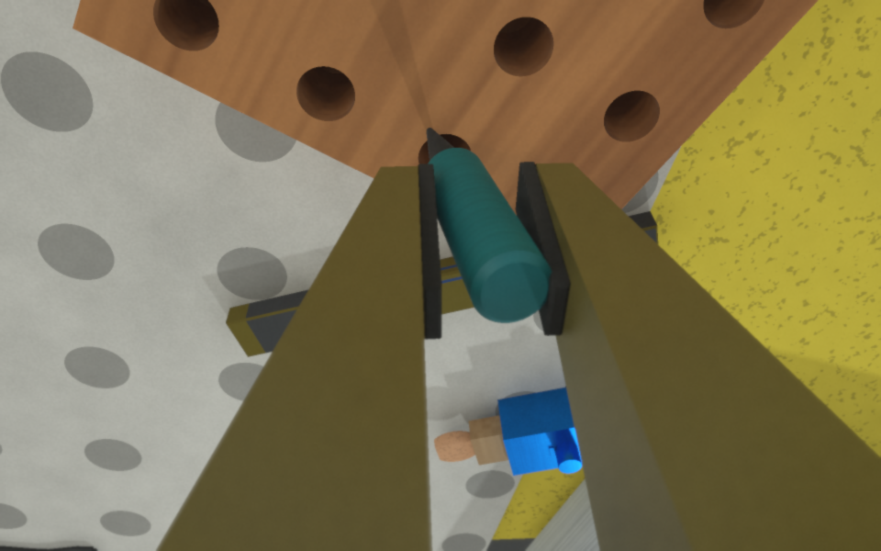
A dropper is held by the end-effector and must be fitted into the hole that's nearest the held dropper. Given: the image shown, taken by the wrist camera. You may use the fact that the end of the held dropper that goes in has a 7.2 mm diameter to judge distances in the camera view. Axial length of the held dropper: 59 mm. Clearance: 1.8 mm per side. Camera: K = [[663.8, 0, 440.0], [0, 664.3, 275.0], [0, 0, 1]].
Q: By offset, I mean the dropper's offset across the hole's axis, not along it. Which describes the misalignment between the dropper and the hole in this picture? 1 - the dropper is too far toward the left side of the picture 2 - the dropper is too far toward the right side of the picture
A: 1
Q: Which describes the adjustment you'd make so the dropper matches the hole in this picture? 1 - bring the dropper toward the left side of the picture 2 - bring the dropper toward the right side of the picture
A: 2
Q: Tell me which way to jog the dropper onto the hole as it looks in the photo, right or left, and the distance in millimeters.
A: Right, 3 millimeters
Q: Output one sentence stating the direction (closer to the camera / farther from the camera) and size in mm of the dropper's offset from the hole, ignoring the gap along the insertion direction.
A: The dropper is 6 mm closer to the camera.
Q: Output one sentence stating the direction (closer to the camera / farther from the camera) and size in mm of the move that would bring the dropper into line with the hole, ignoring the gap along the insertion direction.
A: Move it 6 mm farther from the camera.
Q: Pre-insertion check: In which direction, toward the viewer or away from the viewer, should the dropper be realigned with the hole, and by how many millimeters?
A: Away from the viewer, 6 mm
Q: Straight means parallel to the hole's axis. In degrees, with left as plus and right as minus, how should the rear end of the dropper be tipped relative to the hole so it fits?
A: +8.8°
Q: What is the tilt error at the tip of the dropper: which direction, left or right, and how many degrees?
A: Left, 8.8°
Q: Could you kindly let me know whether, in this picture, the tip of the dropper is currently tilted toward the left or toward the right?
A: The tip is tilted toward the left.
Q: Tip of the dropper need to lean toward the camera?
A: Yes
